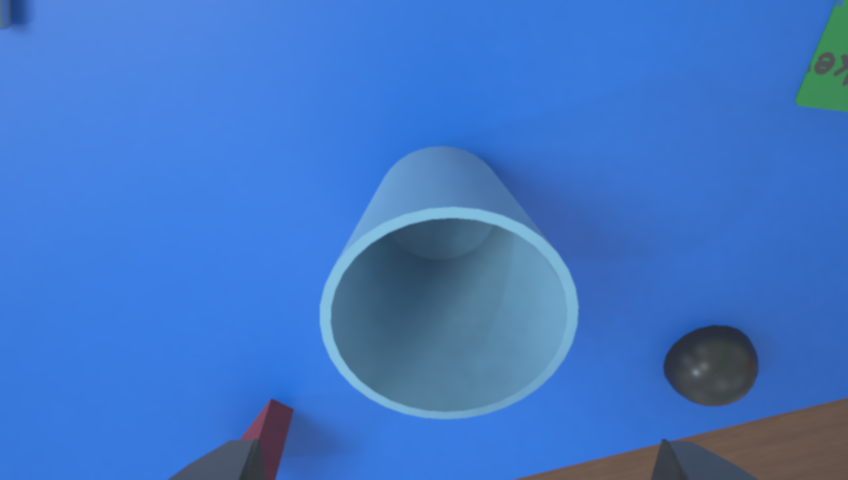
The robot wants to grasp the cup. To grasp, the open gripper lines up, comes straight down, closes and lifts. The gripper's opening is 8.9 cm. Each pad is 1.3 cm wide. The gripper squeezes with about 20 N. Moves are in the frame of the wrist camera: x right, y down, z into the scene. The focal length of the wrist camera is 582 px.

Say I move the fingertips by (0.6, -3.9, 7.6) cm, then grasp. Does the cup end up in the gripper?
No.

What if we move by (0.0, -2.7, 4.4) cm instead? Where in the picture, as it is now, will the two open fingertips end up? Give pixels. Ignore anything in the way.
(303, 313) and (597, 314)

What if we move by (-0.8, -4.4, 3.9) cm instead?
(271, 259) and (574, 261)
